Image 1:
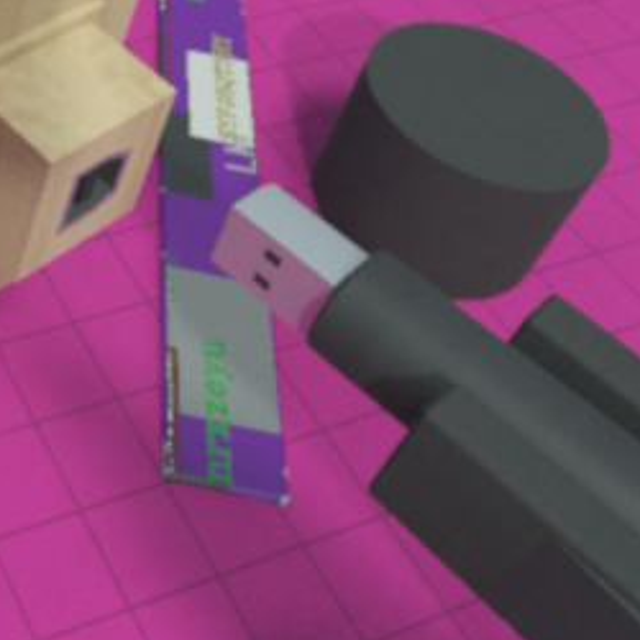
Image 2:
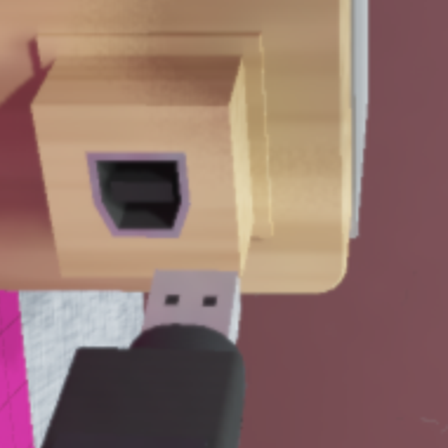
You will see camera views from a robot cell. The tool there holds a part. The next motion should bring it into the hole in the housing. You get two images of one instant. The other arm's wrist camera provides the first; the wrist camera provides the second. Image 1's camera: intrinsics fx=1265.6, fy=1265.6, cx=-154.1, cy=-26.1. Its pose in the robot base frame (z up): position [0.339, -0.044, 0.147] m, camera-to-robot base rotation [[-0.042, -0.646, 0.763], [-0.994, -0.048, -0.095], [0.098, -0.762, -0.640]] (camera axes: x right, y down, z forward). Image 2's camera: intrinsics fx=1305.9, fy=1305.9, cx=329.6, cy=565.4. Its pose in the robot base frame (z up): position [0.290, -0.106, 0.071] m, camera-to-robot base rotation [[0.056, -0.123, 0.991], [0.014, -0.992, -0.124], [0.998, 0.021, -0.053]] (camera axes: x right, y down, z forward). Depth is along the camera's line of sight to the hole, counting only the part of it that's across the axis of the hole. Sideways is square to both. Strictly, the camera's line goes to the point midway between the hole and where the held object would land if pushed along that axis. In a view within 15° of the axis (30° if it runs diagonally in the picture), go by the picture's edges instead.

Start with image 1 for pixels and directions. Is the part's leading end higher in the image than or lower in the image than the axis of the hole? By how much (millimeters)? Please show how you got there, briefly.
Tip at (242,216), hole at (95,187)
Gap along the axis ≈ 14.7 mm
Pushed straight in, it lands at (136,125)
Its miss has a component of 73.5 px toward the top of the picture
Scale that way ≈ 9.19 px/mm
Offset = 73.5 / 9.19 = 8.0 mm
Final answer: Higher, 8.0 mm

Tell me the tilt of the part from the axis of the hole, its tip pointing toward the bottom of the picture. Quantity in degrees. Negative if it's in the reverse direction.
2

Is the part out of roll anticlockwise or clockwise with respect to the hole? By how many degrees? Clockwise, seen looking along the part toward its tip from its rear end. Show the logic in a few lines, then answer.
Across its tip, its midline runs from (220,232) to (264,201)
Matched to the hole, that would run from (220,232) to (264,200)
So it's rolled about 2° clockwise
Final answer: Clockwise, 2 deg

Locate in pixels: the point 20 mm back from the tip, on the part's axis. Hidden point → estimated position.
(417,355)

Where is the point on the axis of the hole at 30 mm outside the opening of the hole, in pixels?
(317,390)

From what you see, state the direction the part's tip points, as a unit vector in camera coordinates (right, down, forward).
[-0.62, -0.53, 0.58]

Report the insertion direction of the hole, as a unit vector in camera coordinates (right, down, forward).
[-0.60, -0.56, 0.57]

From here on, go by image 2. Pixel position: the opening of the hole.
(140,195)

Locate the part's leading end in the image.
(199,301)

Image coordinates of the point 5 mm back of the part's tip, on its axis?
(194,329)

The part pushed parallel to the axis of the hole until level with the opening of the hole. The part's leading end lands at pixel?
(217,230)

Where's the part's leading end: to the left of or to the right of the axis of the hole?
Right

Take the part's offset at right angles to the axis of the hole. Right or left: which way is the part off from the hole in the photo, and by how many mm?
Right, 8.6 mm

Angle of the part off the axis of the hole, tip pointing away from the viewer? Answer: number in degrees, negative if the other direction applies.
-1
